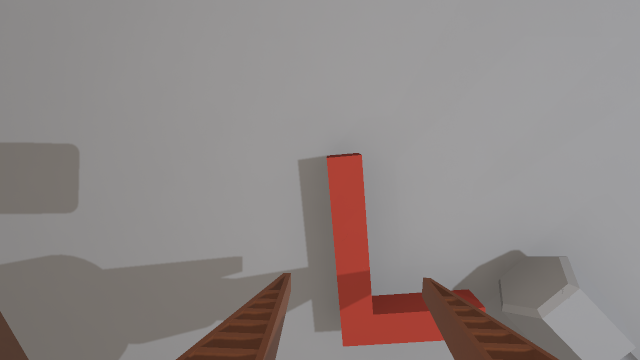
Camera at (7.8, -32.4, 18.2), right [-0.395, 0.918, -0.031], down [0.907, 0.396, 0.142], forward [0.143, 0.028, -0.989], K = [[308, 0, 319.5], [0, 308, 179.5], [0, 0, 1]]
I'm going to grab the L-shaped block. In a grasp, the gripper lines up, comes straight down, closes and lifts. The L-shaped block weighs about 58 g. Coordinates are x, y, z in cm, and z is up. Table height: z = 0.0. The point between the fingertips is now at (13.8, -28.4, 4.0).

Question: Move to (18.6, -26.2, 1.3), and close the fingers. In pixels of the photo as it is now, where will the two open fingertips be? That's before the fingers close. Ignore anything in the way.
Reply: (298, 342) and (405, 347)

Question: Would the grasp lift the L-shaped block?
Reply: No.
